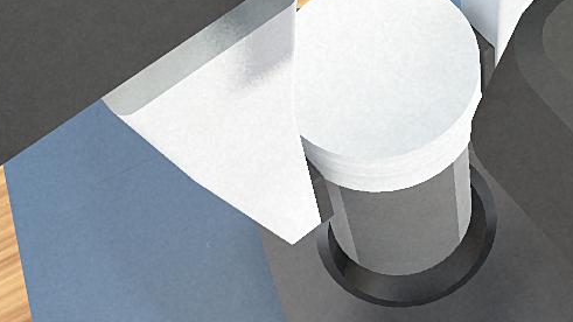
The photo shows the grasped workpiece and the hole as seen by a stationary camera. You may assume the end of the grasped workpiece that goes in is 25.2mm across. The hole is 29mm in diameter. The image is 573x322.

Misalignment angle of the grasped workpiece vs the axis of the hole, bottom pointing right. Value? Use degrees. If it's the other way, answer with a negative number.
-0.6
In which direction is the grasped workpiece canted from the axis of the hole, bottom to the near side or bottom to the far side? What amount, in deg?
Far side, 5.1°
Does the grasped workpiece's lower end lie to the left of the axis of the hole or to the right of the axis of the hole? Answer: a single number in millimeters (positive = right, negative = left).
-0.4
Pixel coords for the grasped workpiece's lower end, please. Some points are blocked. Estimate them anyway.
(401, 209)
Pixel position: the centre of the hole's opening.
(406, 222)
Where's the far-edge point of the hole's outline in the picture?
(392, 155)
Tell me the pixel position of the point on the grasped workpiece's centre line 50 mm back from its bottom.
(378, 75)
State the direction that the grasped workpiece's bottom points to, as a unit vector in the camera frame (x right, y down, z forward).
[-0.03, 0.54, 0.84]
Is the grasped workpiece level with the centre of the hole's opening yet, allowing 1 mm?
No
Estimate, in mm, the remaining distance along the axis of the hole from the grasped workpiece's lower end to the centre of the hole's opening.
4.9 mm
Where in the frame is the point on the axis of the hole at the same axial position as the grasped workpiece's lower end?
(403, 209)
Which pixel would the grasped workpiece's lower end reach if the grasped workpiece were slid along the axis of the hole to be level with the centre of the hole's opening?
(403, 222)
